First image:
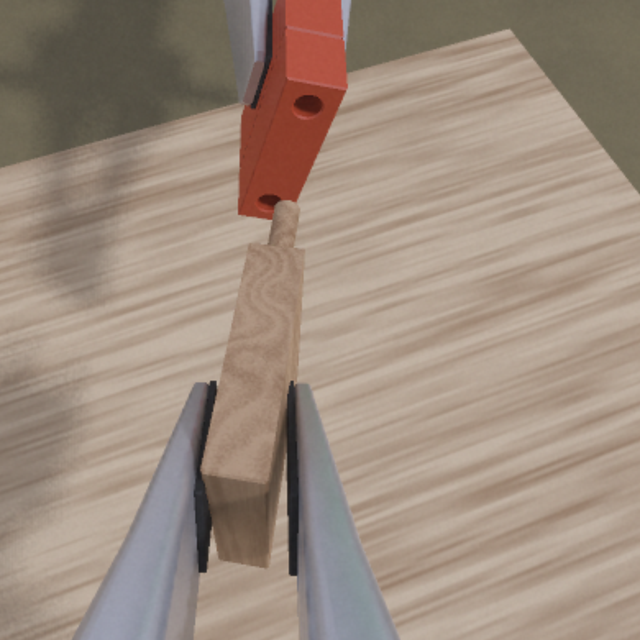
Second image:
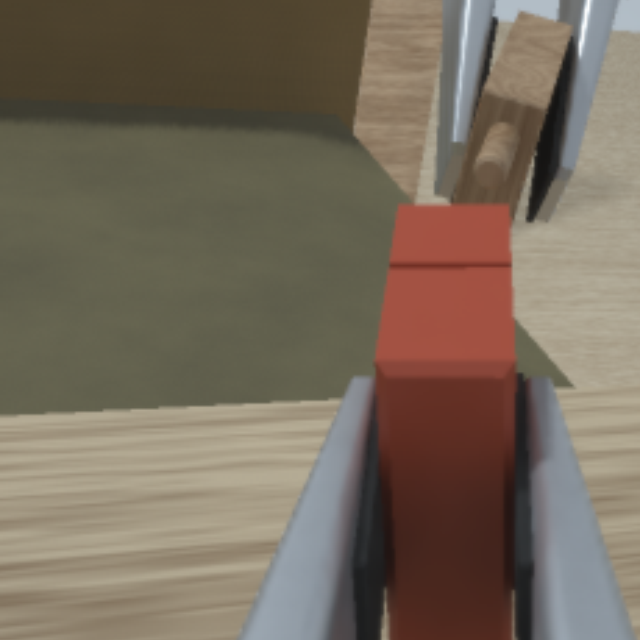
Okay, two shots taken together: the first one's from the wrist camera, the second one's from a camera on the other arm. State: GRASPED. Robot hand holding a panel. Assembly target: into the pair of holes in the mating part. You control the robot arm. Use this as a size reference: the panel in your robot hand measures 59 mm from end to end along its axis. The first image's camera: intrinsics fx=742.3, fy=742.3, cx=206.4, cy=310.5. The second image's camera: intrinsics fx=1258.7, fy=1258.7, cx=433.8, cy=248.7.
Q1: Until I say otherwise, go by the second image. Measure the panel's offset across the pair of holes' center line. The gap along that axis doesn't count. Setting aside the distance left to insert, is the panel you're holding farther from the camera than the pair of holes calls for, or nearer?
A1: Farther

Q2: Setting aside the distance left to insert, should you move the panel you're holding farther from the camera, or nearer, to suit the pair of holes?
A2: Nearer

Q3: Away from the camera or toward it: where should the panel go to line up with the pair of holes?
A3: Toward it

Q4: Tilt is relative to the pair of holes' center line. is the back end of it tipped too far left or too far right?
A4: right

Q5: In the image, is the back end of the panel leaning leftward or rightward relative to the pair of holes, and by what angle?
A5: Rightward, 9°
